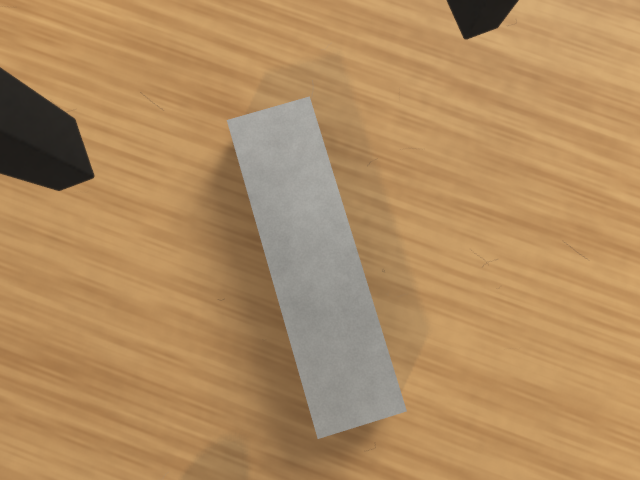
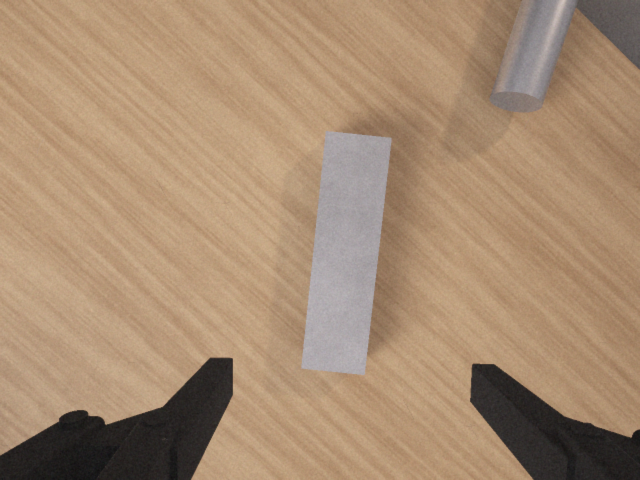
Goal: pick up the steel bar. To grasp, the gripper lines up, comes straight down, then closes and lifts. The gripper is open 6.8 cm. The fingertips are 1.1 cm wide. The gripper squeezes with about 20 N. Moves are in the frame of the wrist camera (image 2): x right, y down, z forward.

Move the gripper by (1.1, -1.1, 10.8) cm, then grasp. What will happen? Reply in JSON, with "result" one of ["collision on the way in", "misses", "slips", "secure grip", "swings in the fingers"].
{"result": "secure grip"}

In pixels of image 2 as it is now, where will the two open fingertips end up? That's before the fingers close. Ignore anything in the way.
(295, 289) and (414, 292)

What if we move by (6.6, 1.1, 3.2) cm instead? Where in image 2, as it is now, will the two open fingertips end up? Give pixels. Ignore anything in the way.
(431, 376) and (615, 380)

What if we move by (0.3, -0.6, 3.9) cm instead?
(263, 326) and (439, 330)

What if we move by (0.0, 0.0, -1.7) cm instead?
(216, 402) and (498, 409)
